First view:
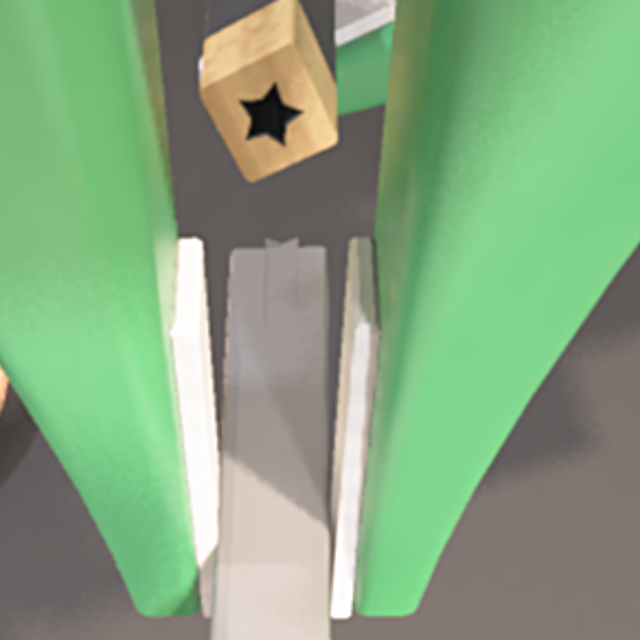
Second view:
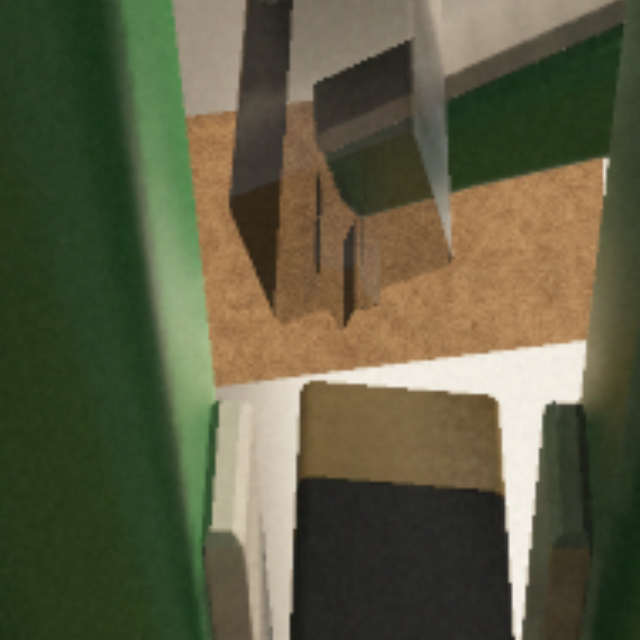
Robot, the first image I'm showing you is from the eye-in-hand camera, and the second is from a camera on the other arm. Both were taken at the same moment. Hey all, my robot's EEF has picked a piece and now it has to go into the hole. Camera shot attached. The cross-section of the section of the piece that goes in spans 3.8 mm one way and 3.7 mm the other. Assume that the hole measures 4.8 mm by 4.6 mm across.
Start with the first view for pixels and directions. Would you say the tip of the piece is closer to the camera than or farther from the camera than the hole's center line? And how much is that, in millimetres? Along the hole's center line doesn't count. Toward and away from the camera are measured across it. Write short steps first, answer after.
The first view: tip at (282, 256), hole at (269, 116)
The second view: tip at (340, 294), hole at (392, 474)
Let g be the gap along the axis, d the offset away from the first view's camera, and s the offset to the right in the first view
s ≈ 1.3 mm
In the first view it looks 8.9 mm out along the axis: 0.53 g + 0.85 d - 0.01 s = 8.9
In the second view it looks 8.0 mm out along the axis: 0.58 g - 0.31 d + 0.76 s = 8.0
Solving: g = 13.3 mm, d = 2.2 mm
Answer: Farther, 2.2 mm
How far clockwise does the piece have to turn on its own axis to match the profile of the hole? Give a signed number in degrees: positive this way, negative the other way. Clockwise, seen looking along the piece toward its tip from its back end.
-24
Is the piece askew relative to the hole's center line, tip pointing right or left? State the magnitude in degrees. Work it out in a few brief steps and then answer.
Tip at (282, 256)
30 mm back along its center line: (275, 582)
If it were straight, that would be at (275, 582)
The difference has a component of 0.0 px left
At about 15.97 px/mm, that's 0.0 / 15.97 = 0.0 mm
Its back end leans asin(0.0 / 30) = 0° that way
Answer: 0°
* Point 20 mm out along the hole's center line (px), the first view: (264, 293)
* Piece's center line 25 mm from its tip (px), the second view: (345, 41)
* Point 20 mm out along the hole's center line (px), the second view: (390, 227)
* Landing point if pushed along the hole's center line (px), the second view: (337, 467)
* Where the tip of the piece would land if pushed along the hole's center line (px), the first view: (285, 143)
